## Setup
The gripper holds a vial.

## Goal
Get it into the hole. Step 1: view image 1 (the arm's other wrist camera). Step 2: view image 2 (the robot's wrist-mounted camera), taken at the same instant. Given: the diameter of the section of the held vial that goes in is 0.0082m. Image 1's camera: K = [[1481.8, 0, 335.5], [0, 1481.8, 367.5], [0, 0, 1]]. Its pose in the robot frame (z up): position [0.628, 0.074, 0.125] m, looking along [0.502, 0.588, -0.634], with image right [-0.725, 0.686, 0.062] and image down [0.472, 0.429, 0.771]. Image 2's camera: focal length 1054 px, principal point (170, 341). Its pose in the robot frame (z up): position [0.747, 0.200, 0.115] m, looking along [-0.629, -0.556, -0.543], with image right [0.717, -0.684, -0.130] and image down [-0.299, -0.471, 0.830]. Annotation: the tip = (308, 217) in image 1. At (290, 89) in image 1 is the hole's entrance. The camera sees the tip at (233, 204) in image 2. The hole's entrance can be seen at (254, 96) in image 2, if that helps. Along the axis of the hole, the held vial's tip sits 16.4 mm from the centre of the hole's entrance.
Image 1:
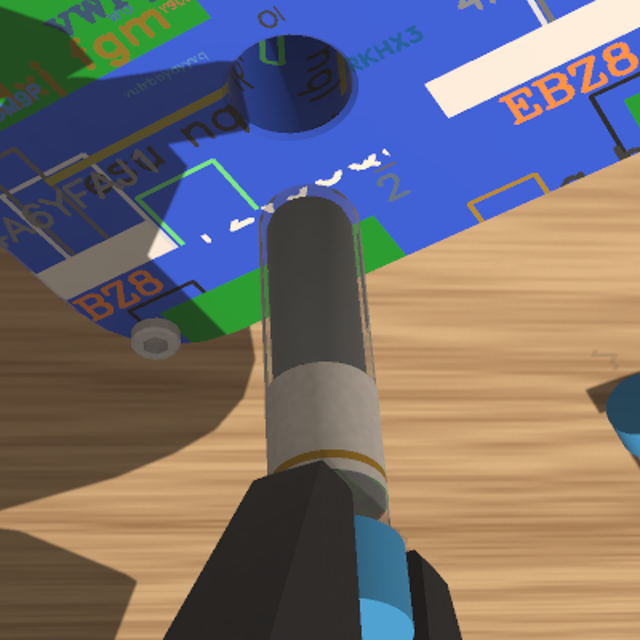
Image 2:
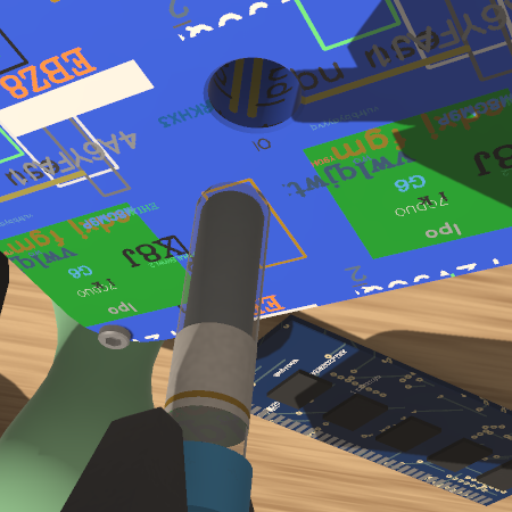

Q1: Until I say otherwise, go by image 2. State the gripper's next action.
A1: It's lined up and straight, so push it straight in.
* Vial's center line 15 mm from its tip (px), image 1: (318, 359)
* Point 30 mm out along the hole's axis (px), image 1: (307, 348)
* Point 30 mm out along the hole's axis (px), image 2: (228, 303)
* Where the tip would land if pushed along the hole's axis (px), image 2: (247, 98)
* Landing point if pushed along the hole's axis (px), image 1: (299, 85)

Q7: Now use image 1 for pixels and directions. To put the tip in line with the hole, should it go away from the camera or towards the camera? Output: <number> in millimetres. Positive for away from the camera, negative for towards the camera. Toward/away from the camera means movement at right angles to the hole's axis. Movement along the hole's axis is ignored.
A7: 0.4

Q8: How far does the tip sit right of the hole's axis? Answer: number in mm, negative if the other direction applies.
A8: 0.8

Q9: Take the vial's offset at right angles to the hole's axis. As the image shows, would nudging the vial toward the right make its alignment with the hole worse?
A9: Yes
